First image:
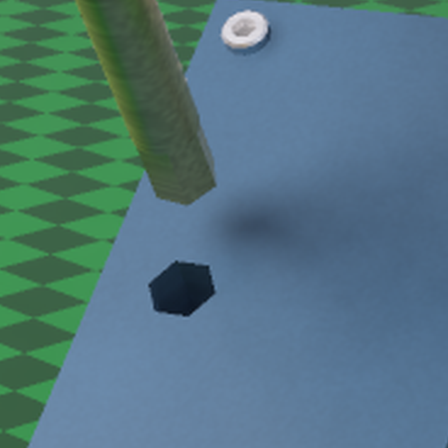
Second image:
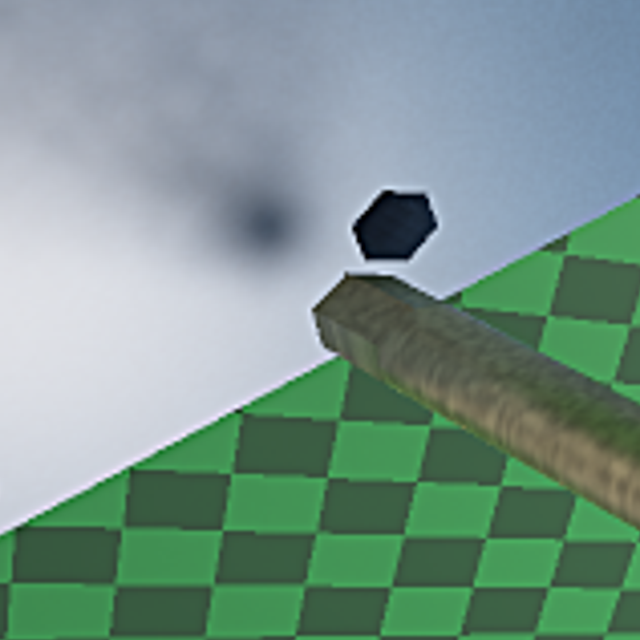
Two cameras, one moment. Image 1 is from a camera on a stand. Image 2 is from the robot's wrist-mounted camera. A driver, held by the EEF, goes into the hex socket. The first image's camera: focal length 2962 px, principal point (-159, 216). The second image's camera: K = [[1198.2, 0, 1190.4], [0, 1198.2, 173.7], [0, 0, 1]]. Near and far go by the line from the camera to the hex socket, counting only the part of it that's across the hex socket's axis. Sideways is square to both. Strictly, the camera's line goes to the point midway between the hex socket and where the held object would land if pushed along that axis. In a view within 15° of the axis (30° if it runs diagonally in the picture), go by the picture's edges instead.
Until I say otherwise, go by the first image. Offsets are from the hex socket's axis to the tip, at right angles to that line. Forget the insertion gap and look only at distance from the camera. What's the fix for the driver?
Move it toward the camera.
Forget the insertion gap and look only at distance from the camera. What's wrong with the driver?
Too far from the camera.
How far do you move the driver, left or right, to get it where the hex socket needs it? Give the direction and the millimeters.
5 mm left
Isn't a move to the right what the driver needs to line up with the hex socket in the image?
No
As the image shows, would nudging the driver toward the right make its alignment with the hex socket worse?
Yes
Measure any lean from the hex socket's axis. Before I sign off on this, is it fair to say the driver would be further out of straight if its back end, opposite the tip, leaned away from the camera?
No
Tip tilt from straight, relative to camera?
3° away from the camera.
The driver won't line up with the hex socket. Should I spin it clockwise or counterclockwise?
Spin it 6° counterclockwise.
